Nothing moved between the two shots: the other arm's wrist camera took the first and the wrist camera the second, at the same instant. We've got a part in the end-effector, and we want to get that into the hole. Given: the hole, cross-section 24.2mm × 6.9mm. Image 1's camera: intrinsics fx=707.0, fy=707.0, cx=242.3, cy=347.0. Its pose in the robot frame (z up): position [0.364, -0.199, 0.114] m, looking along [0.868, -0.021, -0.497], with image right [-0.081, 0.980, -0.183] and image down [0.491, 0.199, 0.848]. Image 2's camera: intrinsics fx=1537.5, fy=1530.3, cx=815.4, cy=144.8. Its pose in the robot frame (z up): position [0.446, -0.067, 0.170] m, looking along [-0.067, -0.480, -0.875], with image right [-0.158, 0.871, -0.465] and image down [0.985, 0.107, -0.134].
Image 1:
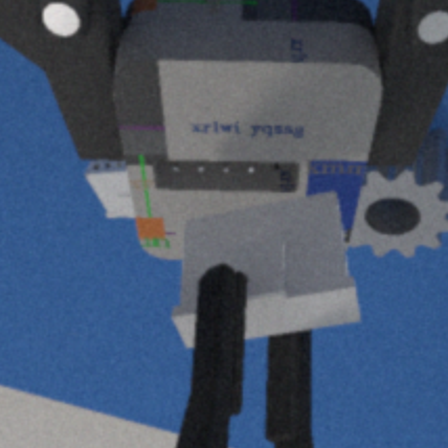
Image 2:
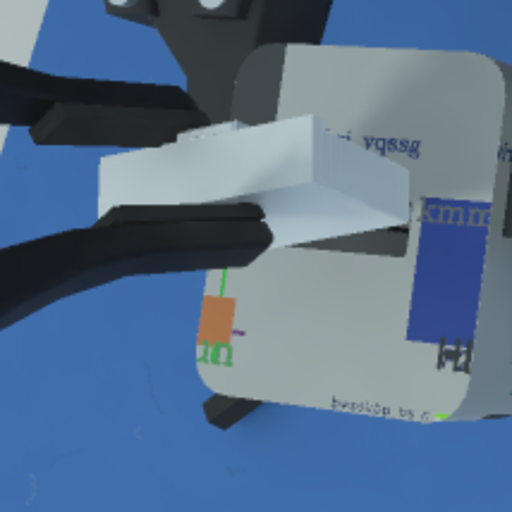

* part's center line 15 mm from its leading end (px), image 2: (236, 182)
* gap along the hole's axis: 9.9 mm
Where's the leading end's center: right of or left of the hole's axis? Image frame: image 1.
right
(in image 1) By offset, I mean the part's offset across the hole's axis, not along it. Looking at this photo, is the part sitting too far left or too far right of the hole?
It's sitting too far right.
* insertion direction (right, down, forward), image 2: [0.31, 0.14, 0.94]
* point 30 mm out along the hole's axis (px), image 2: (149, 195)
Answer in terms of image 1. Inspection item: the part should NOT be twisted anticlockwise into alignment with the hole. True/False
True
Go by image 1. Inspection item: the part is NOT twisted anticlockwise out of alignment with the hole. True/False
False
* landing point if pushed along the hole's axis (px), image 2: (368, 220)
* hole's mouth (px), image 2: (325, 222)
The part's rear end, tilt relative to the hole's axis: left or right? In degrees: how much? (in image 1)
1.2° right
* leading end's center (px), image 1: (263, 220)
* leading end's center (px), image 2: (317, 212)
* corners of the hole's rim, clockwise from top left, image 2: (247, 187), (413, 201), (406, 258), (239, 242)
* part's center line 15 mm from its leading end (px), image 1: (265, 290)
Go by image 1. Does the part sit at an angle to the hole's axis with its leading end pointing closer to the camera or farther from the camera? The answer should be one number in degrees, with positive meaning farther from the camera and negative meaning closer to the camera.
+7.0
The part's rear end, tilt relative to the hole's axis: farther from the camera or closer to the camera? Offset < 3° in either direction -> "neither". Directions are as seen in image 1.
closer
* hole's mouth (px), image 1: (226, 176)
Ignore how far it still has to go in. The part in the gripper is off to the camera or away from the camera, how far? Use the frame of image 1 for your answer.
To the camera, 0.6 mm.
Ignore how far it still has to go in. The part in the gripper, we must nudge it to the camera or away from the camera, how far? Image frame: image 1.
Away from the camera, 0.6 mm.
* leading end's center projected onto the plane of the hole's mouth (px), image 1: (263, 174)
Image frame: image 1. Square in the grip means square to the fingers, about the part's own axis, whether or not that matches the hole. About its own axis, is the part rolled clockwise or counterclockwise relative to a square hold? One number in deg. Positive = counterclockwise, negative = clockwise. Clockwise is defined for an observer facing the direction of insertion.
-26.4
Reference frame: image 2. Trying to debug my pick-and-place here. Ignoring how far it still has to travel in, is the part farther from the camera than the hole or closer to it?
Closer
